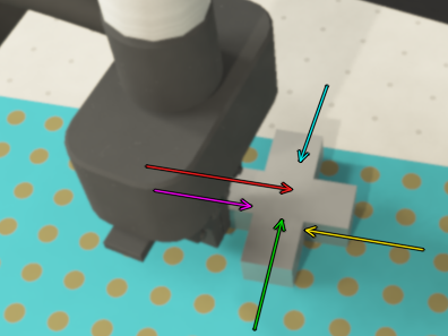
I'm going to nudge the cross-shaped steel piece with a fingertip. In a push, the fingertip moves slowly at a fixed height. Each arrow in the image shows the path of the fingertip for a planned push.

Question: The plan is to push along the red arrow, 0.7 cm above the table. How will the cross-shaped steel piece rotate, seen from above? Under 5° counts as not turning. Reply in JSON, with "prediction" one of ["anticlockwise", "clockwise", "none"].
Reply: {"prediction": "clockwise"}
